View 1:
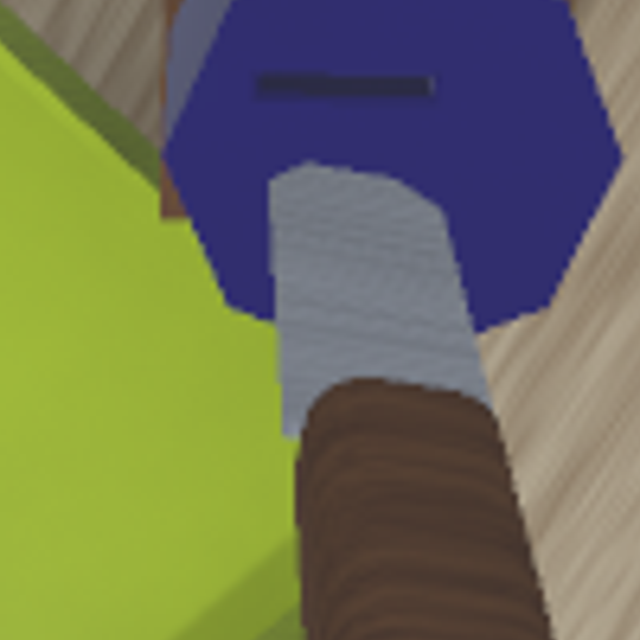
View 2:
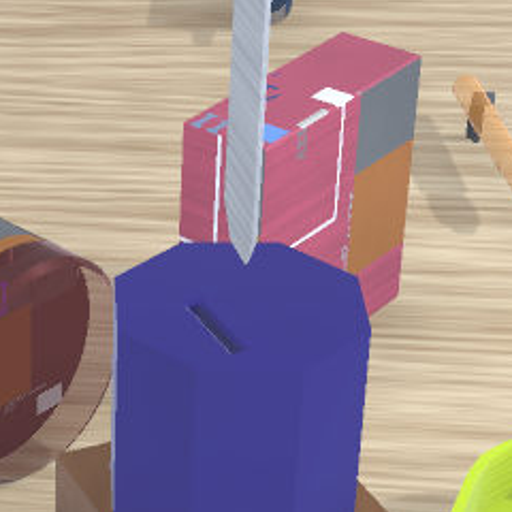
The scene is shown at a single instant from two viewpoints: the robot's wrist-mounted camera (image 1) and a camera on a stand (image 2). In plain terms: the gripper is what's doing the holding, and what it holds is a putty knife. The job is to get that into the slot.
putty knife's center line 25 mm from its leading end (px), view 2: (244, 146)
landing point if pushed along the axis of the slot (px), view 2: (234, 321)
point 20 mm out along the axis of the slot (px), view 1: (356, 144)
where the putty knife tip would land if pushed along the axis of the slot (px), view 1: (343, 123)
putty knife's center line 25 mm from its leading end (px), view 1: (365, 259)
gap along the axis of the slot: 17.3 mm
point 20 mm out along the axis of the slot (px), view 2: (218, 244)
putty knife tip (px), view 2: (238, 251)
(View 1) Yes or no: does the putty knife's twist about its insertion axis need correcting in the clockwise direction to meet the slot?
No
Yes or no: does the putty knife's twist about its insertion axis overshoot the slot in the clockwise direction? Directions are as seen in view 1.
Yes
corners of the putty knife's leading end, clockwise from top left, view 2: (230, 239), (232, 239), (247, 263), (244, 264)
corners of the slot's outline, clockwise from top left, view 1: (261, 76), (432, 78), (432, 98), (260, 96)
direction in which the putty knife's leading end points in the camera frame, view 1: [-0.07, -0.31, 0.95]
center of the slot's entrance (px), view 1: (346, 87)
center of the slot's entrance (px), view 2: (214, 325)
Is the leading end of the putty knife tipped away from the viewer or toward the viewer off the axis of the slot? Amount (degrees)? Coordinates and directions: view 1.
0°
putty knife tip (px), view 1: (351, 173)
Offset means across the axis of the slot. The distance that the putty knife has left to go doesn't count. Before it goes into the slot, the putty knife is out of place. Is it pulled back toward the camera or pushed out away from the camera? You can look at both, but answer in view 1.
Pushed out
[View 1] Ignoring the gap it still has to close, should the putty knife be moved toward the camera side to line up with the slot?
Yes
